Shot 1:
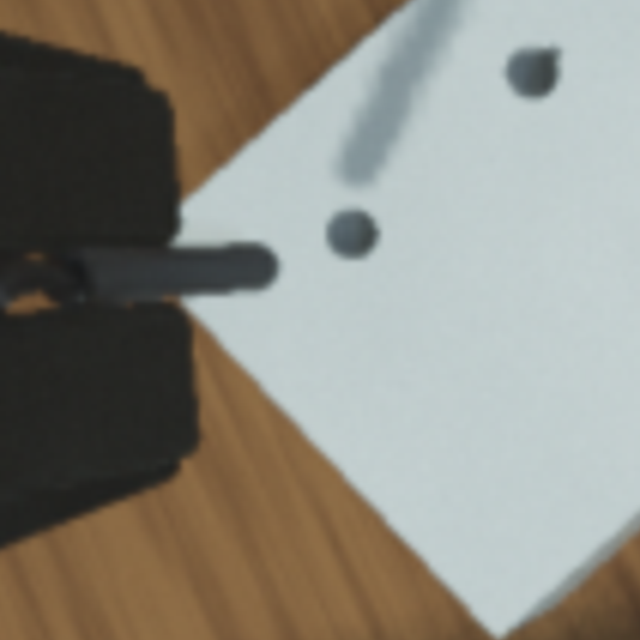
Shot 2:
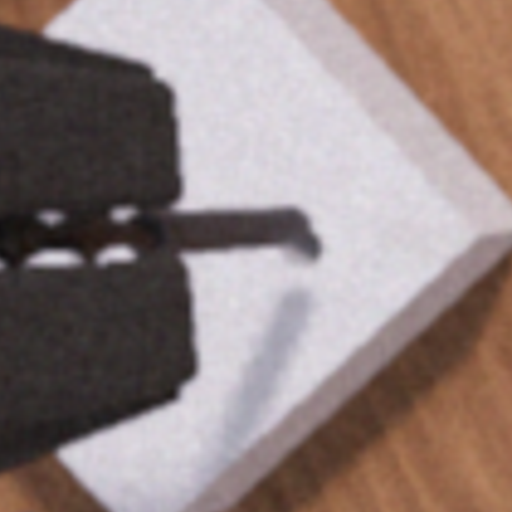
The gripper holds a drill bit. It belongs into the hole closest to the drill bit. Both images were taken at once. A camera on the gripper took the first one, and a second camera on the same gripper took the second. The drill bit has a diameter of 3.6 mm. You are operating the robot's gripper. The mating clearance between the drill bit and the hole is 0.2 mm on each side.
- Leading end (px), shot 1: x=257, y=266
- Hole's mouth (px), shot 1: x=352, y=234
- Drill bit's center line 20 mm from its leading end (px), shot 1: x=121, y=275
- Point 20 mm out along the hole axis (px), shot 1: x=245, y=230
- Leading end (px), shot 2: x=293, y=225
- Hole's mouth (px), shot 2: x=301, y=247
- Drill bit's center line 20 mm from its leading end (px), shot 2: x=187, y=232
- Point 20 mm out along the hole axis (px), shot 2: x=197, y=262
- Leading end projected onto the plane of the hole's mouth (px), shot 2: x=337, y=221
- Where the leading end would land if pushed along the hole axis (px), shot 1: x=307, y=266
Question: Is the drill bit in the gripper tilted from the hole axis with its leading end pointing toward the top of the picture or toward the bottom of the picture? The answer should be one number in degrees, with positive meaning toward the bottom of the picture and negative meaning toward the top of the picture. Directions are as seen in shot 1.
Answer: -1.3
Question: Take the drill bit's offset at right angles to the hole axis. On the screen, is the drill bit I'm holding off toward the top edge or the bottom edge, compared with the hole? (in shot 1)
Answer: bottom
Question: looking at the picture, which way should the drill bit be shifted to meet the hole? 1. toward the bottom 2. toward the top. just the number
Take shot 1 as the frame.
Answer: 2
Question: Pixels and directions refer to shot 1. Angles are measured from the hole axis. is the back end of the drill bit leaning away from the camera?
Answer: yes
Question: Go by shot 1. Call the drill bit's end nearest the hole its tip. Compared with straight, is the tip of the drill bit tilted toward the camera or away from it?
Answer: The tip is tilted 1.6° toward the camera.
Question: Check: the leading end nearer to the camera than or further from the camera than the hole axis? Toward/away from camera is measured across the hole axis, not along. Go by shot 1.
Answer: Further
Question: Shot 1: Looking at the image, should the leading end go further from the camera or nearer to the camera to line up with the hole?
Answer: Nearer
